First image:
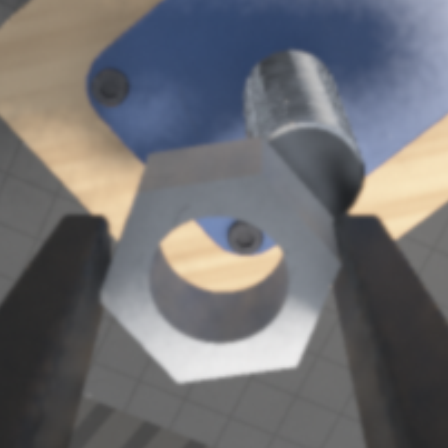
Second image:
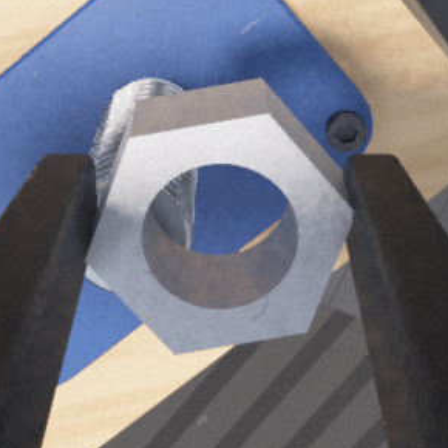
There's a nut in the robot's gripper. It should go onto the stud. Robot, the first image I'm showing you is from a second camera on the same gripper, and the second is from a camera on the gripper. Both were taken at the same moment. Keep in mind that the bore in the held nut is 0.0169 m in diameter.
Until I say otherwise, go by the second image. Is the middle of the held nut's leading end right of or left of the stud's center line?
right
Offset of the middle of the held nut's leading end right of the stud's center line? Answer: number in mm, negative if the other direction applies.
10.1
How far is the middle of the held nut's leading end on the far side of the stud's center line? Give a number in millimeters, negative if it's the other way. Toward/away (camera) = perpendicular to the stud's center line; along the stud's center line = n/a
-8.6
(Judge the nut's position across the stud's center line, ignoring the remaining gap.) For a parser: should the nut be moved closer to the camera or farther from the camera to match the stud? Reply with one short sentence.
It should be moved farther from the camera.
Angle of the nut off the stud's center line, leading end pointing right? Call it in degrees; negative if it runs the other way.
-1.5
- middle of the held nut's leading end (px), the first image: (222, 234)
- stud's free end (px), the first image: (306, 178)
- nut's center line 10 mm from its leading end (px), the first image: (219, 268)
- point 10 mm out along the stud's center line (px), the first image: (312, 207)
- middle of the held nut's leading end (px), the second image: (218, 189)
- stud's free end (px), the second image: (127, 239)
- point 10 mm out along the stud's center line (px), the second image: (119, 277)
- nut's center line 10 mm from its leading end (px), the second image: (219, 223)
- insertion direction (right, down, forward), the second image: [0.00, -0.25, 0.97]
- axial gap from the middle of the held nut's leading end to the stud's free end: 1.6 mm
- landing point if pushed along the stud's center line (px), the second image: (218, 184)
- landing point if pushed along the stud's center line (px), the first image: (222, 229)
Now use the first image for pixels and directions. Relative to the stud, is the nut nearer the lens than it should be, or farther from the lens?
Farther
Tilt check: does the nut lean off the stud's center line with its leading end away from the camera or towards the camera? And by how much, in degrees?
towards, 0.8°
